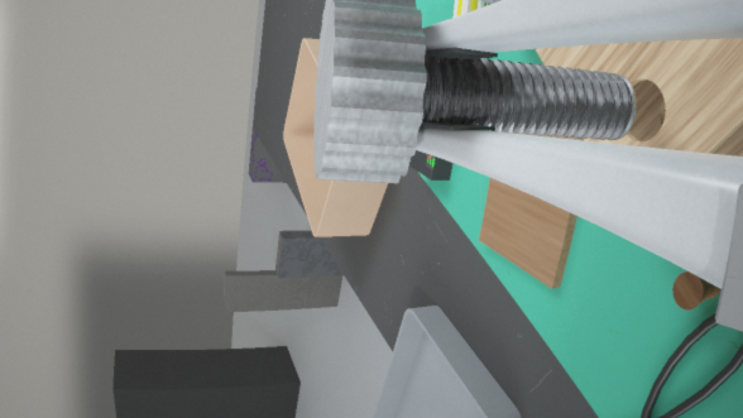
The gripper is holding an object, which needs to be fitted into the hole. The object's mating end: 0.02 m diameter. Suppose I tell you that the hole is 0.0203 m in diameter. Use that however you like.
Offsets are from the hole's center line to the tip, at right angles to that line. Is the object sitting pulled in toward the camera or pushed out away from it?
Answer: Pulled in toward the camera, 5 mm.

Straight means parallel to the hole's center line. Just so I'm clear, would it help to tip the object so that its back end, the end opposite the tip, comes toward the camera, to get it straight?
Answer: Yes
